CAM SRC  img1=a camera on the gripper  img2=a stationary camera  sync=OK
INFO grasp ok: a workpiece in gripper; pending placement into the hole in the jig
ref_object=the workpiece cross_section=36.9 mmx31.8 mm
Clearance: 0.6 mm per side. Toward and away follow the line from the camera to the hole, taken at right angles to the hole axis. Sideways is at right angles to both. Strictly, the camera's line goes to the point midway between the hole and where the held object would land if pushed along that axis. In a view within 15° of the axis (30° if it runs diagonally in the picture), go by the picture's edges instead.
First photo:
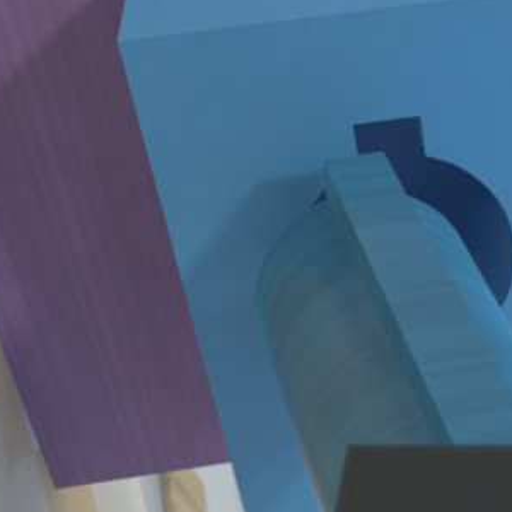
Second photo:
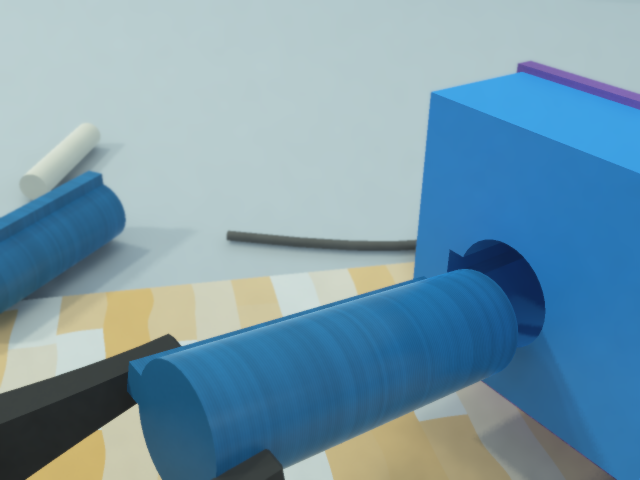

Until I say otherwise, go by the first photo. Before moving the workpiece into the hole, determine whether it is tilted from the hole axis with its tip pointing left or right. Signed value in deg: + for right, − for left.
-8
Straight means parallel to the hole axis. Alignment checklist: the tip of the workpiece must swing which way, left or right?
right
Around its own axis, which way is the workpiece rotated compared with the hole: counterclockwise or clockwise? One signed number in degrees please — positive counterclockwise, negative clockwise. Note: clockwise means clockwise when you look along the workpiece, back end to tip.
-4
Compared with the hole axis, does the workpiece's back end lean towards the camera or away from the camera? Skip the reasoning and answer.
away
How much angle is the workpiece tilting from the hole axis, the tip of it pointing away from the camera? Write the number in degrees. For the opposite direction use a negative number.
-4
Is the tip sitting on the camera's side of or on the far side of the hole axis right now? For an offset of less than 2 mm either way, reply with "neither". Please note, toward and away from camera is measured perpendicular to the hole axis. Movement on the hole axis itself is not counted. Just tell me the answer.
neither
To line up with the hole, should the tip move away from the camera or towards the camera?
away
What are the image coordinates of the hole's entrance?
x=407, y=262
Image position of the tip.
x=365, y=294
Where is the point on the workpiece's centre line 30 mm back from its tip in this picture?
x=417, y=411
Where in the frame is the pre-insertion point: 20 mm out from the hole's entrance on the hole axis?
x=421, y=327
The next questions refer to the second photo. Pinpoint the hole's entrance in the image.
x=499, y=293
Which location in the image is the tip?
x=472, y=322
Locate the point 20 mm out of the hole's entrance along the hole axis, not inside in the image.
x=450, y=315
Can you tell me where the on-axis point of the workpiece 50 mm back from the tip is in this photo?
x=344, y=369
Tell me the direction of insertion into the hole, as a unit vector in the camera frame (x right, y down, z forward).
[0.82, -0.26, 0.52]
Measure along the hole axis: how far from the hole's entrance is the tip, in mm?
9.5 mm
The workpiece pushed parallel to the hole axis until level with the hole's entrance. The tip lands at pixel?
x=494, y=312
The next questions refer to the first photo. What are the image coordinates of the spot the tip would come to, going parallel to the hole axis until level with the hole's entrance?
x=361, y=265
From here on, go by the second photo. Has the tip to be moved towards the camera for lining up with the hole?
yes
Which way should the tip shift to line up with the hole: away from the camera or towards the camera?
towards
